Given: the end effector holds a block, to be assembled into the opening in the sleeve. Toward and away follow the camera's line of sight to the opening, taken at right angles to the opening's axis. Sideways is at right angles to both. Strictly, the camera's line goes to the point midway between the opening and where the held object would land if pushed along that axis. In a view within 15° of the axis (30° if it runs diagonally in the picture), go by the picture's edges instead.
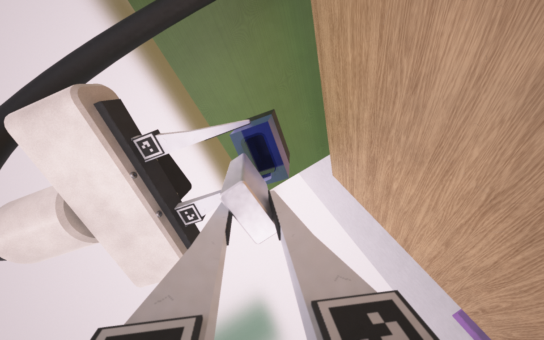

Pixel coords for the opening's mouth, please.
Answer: (260, 157)
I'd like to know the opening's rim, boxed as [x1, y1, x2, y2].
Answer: [242, 134, 276, 177]
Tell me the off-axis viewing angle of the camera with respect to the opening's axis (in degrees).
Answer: 22 deg
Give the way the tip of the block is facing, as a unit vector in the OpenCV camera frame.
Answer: [-0.11, -0.25, 0.96]
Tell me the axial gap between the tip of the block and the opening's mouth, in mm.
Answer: 10.2 mm
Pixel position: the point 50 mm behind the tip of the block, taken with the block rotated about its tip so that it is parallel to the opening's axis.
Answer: (227, 222)
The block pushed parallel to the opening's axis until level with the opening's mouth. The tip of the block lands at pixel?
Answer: (251, 167)
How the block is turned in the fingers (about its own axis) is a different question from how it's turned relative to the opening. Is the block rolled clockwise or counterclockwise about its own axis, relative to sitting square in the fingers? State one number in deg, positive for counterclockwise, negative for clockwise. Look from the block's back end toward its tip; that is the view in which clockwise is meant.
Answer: +31
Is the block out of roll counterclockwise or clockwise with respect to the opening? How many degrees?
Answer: counterclockwise, 13 deg
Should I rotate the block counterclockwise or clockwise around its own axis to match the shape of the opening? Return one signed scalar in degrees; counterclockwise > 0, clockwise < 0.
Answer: -13
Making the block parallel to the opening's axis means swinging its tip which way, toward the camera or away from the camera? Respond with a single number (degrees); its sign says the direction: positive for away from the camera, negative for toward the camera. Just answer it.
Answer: -13
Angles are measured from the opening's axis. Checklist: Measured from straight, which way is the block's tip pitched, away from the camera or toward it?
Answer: The tip is pitched 13° away from the camera.
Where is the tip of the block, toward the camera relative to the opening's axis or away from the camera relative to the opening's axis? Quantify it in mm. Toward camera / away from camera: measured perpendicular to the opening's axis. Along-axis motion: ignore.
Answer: away, 9.3 mm
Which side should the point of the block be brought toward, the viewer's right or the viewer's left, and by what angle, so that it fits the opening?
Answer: The viewer's right, 7°
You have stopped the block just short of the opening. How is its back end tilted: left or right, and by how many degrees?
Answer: Right, 7°
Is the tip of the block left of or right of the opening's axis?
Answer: left
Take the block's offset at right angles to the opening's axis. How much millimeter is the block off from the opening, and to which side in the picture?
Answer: 2.7 mm to the left
